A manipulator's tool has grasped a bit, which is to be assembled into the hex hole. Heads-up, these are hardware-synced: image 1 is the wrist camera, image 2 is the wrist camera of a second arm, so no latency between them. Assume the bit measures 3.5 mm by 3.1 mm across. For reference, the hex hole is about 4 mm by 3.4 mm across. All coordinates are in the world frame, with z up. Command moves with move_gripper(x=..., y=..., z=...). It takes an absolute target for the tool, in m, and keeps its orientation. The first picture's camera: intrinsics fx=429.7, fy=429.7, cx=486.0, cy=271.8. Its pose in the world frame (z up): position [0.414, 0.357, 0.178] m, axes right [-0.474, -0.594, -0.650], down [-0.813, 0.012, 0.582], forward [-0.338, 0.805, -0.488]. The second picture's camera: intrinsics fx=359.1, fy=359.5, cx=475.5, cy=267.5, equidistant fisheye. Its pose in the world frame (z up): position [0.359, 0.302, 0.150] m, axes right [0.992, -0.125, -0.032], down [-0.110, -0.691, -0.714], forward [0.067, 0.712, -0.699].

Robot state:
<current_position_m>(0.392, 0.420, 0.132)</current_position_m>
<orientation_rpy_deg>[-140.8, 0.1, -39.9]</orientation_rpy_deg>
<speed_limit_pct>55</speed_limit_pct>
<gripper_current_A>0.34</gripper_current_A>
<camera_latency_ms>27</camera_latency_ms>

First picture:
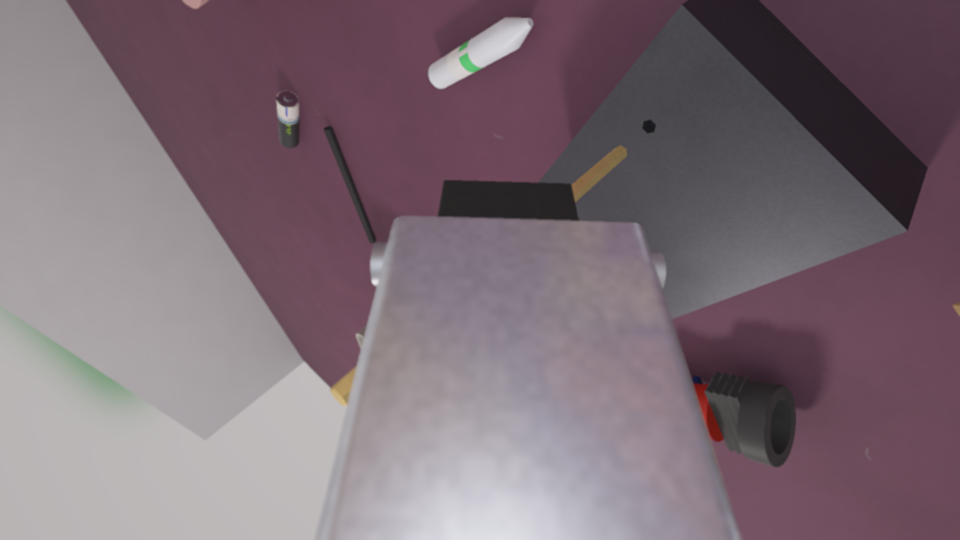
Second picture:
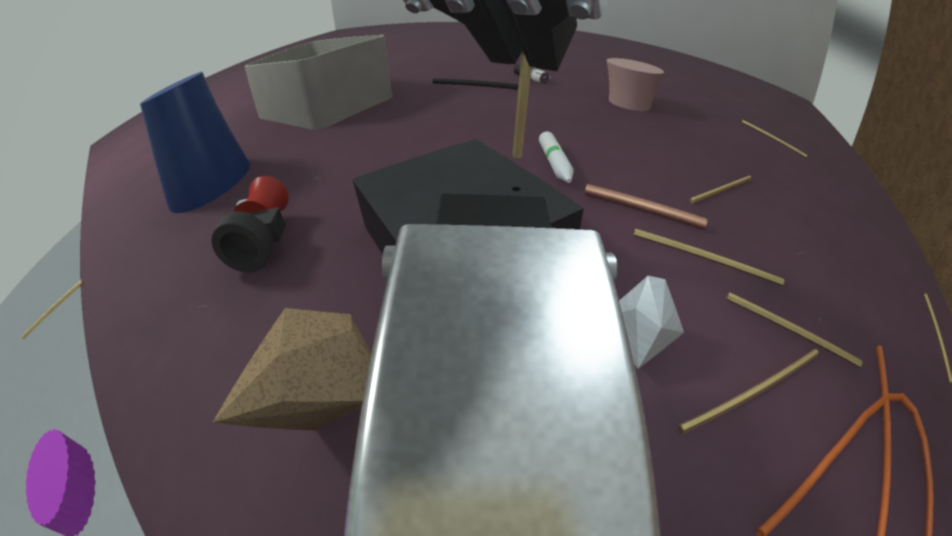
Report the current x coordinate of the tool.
0.392

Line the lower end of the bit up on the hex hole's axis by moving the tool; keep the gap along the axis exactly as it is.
move_gripper(x=0.392, y=0.420, z=0.132)
